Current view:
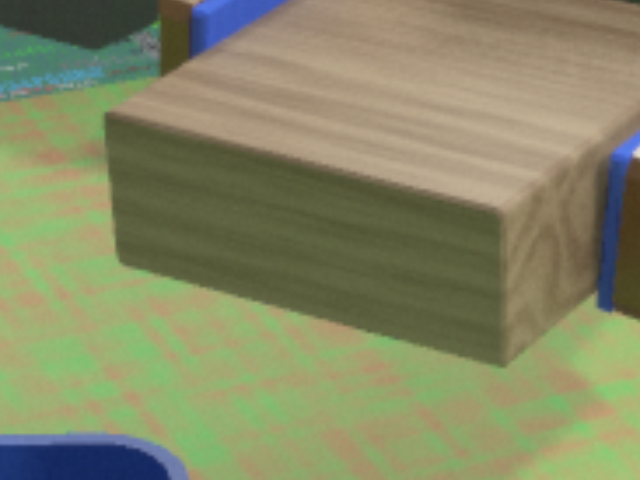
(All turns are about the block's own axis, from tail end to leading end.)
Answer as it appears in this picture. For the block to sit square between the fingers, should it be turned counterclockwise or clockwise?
Clockwise
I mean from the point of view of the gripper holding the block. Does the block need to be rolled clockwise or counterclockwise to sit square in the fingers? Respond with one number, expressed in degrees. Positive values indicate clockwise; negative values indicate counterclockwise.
-6
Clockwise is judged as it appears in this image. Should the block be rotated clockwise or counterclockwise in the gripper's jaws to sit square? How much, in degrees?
Clockwise, 6 deg
